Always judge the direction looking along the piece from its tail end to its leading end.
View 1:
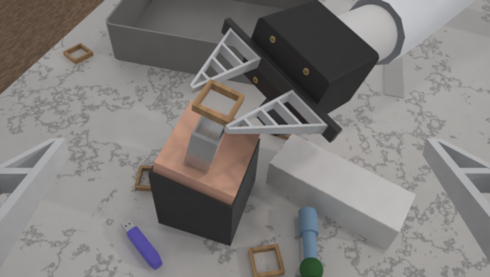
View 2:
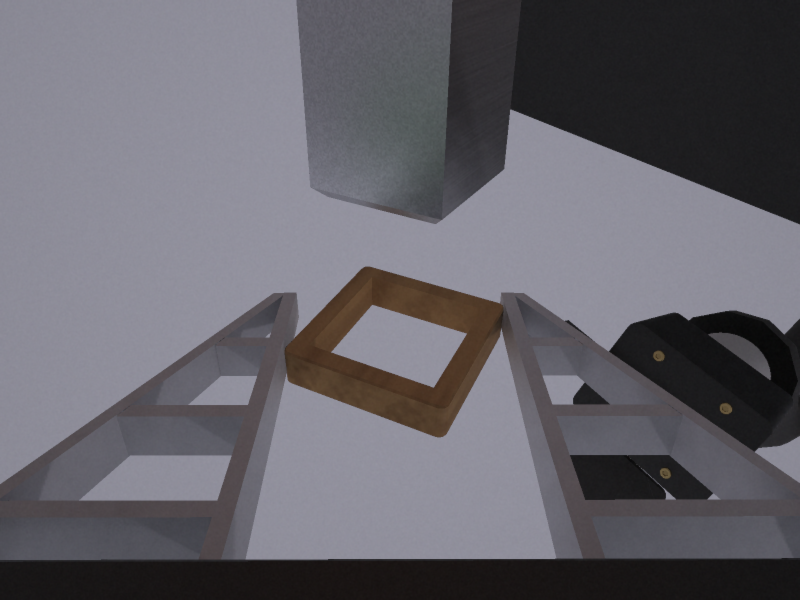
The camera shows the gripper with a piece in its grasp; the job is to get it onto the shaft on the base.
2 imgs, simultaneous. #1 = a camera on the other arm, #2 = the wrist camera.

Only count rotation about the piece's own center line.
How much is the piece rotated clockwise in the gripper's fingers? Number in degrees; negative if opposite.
-26
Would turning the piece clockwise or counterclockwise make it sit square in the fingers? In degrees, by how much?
Clockwise, 26°
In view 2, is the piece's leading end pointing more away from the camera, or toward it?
Toward
